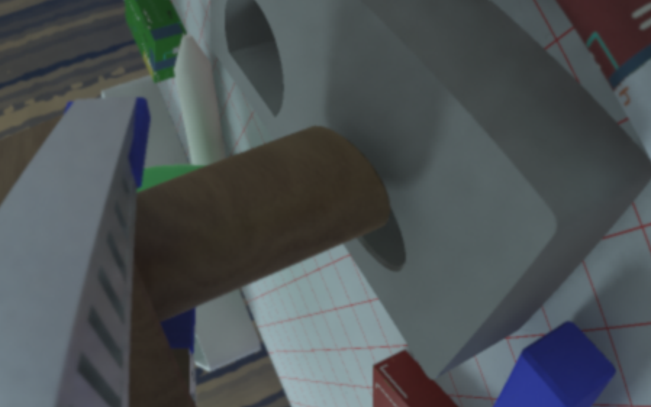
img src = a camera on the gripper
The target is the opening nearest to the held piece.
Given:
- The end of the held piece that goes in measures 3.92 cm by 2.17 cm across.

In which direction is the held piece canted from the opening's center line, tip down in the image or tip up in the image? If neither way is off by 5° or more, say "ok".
ok
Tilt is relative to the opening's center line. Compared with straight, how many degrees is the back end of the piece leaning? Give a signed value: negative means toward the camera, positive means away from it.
+3.5°
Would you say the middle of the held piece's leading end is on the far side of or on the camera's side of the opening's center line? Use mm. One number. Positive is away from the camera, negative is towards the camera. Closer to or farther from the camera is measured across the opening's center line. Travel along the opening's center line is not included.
-9.6
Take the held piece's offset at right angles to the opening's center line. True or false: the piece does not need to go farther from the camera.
False
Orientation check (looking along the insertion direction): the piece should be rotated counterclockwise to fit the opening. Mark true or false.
False
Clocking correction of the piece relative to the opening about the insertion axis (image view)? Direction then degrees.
CW 29.6 deg
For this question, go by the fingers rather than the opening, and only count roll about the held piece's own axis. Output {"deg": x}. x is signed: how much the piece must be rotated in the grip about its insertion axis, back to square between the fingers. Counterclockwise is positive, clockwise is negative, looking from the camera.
{"deg": -29.6}
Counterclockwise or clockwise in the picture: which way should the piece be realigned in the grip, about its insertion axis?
clockwise
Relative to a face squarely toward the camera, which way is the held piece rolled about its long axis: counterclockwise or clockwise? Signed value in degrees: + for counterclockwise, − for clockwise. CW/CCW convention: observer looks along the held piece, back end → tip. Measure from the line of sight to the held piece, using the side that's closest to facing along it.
-28.5
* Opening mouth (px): [357, 199]
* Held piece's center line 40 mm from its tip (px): [179, 239]
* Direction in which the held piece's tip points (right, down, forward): [0.90, -0.37, 0.21]
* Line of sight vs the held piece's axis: 67.7°
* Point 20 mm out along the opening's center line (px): [284, 227]
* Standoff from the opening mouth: 5.1 mm
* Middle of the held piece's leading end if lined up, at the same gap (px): [339, 206]
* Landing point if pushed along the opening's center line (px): [364, 166]
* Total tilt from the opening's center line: 3.8°
